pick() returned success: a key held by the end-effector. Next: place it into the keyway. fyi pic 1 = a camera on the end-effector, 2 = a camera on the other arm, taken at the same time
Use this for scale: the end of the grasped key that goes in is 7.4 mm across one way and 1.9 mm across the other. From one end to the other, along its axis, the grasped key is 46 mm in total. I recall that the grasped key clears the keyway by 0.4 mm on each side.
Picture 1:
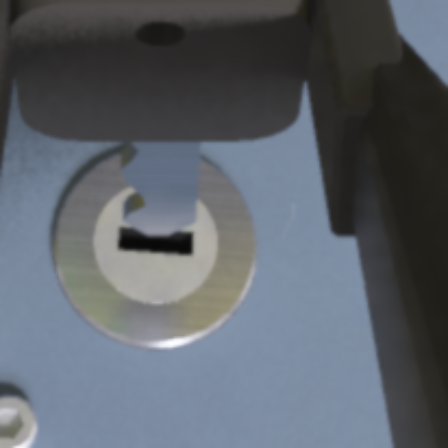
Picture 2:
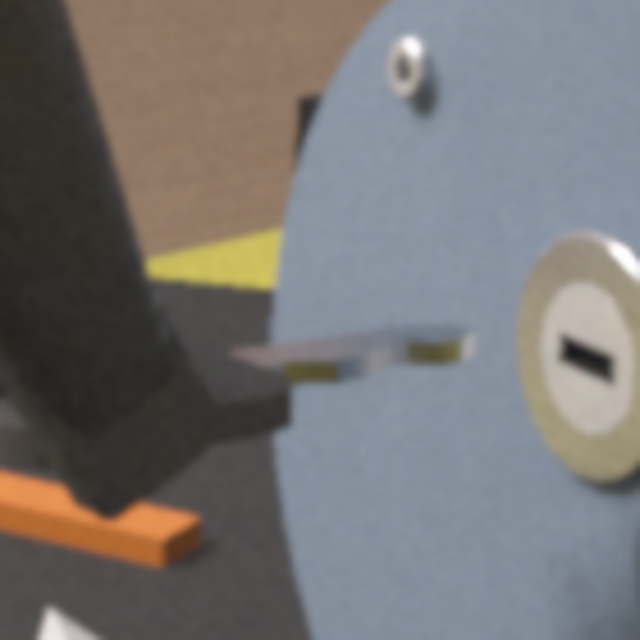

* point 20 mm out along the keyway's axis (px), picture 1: [162, 161]
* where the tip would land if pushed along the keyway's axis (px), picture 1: [154, 272]
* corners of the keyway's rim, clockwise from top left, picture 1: [119, 226], [194, 232], [192, 256], [117, 250]
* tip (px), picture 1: [158, 224]
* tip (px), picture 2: [467, 339]
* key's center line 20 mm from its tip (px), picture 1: [159, 136]
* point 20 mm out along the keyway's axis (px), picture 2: [392, 389]
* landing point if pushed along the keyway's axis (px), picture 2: [589, 321]

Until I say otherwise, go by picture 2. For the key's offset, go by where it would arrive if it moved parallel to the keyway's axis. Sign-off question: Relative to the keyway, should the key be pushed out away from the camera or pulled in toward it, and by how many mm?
Out away from the camera, 1.1 mm

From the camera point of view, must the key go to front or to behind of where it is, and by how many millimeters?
To behind, 1.1 mm

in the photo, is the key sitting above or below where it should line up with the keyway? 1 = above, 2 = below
1
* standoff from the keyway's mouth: 12.7 mm
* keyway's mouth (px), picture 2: [587, 359]
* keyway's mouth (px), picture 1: [155, 241]
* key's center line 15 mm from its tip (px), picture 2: [314, 362]

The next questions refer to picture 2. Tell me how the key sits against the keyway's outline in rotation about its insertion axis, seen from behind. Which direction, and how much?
Counterclockwise, 4 degrees
